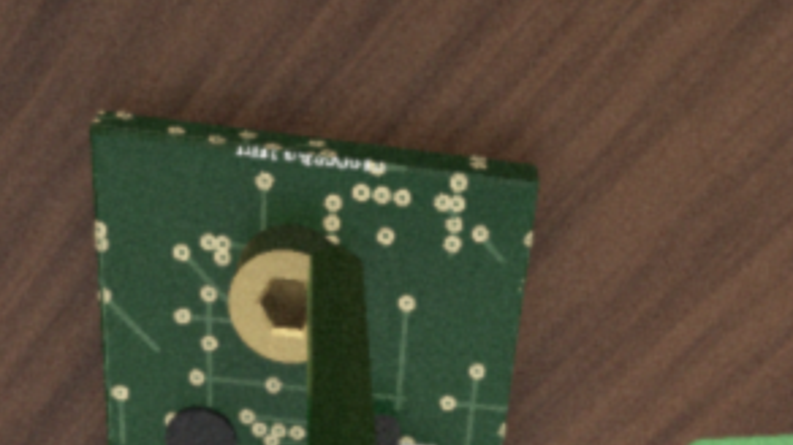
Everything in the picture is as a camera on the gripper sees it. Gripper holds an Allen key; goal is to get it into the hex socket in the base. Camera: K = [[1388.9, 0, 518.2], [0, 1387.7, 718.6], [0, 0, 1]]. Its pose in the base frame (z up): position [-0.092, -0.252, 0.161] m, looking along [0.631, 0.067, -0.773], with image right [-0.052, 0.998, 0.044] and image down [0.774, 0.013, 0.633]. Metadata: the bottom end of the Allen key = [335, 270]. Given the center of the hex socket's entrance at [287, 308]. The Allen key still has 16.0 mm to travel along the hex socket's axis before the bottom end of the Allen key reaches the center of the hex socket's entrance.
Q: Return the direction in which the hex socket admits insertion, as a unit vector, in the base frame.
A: [0.00, 0.00, -1.00]

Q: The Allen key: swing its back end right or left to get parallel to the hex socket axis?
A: Left

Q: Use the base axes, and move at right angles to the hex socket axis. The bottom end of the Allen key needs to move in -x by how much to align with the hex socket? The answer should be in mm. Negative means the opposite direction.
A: -9.8

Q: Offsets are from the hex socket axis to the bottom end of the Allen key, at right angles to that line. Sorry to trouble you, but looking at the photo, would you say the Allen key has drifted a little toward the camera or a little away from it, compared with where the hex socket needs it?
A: toward

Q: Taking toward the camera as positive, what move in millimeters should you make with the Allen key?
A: -10.7 mm

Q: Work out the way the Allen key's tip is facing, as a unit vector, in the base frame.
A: [-0.01, -0.07, -1.00]

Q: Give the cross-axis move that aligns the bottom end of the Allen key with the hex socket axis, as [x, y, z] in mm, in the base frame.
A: [9.8, -5.3, 0.0]
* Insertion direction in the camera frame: [-0.04, -0.63, 0.77]
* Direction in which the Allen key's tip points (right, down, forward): [-0.11, -0.64, 0.76]
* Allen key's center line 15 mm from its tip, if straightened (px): [321, 358]
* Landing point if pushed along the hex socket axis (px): [346, 196]
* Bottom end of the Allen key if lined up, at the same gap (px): [270, 390]
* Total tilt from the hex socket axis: 4.1 deg
